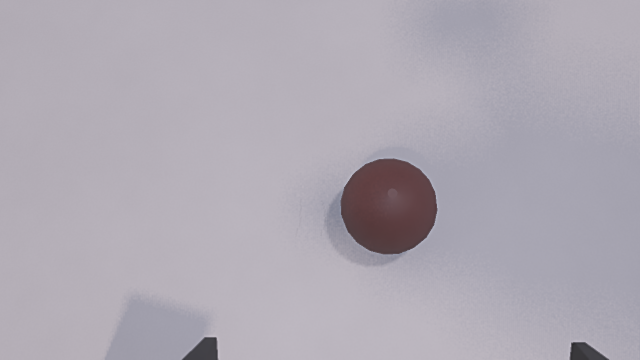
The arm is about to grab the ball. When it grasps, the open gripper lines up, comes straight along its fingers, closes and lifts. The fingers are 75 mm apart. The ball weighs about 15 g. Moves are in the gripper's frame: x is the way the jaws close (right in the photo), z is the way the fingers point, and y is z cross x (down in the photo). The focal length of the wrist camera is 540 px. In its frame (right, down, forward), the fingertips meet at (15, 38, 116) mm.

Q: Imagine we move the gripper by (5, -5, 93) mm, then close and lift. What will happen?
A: It's held firmly, and lifts cleanly.

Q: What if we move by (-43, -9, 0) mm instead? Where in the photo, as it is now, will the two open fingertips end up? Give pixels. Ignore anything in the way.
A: (18, 311) and (364, 315)

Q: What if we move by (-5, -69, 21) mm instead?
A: (203, 31) and (538, 27)

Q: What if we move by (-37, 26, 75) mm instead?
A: (169, 306) and (374, 308)
